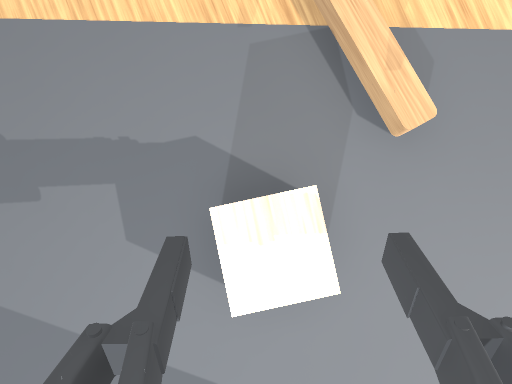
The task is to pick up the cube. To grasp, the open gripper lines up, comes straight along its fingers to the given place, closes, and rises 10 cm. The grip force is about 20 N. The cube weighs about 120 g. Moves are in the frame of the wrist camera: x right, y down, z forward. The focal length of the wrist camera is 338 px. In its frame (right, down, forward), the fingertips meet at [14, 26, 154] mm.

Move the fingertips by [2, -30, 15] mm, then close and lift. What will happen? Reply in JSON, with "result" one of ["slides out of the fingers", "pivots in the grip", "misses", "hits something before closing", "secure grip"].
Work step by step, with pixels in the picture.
Open fingertips: [199, 185] and [377, 182]
Their height above the table: 68 mm
Way in: clear.
Between the pads: nothing. They close 6 mm short of it.
Answer: {"result": "misses"}
